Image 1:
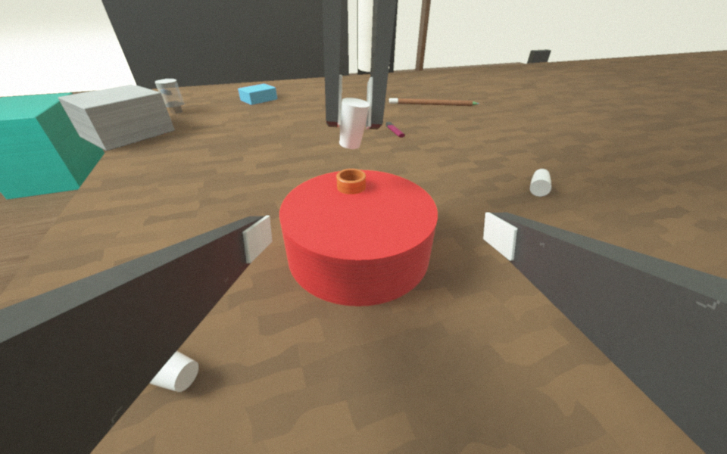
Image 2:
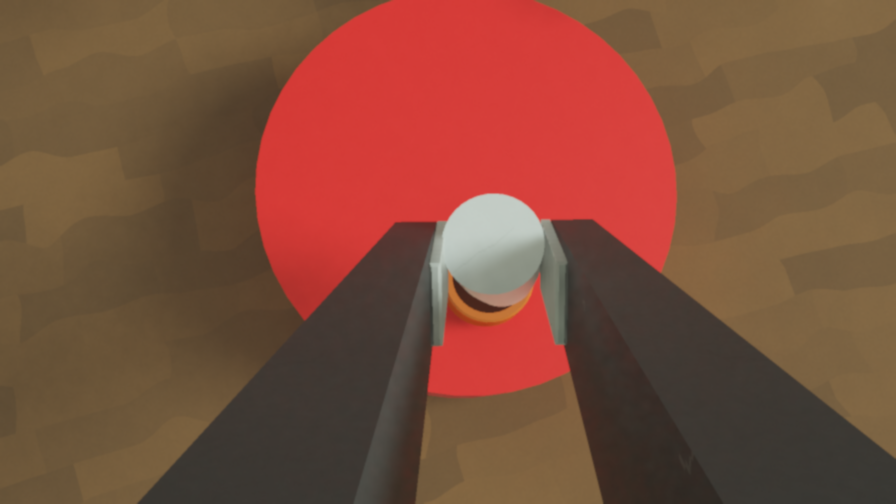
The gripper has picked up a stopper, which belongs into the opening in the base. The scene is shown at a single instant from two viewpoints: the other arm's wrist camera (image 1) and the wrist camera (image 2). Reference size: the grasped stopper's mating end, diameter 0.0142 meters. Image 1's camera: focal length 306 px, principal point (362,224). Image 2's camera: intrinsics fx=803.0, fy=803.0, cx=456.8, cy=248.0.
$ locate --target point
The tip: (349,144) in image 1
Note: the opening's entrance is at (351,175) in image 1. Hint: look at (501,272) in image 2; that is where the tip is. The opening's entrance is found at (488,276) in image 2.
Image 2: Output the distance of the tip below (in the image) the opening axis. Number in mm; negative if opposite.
+2.5

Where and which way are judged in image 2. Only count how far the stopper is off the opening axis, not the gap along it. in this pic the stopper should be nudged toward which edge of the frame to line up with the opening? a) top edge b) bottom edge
a

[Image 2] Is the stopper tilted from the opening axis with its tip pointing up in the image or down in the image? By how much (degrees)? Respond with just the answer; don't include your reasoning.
0°

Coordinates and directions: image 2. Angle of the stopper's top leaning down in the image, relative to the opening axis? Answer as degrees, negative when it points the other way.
0

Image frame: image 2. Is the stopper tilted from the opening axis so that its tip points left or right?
right
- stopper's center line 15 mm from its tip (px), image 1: (353,119)
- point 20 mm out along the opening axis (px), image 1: (350,144)
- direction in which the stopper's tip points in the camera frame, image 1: [-0.16, 0.79, 0.60]
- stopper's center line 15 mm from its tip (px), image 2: (496,256)
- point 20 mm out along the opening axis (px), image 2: (499,257)
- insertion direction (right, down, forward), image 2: [-0.05, 0.20, 0.98]
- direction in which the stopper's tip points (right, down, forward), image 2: [0.11, 0.20, 0.97]
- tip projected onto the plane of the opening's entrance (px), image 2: (491,288)
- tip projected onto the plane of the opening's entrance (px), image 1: (350,173)
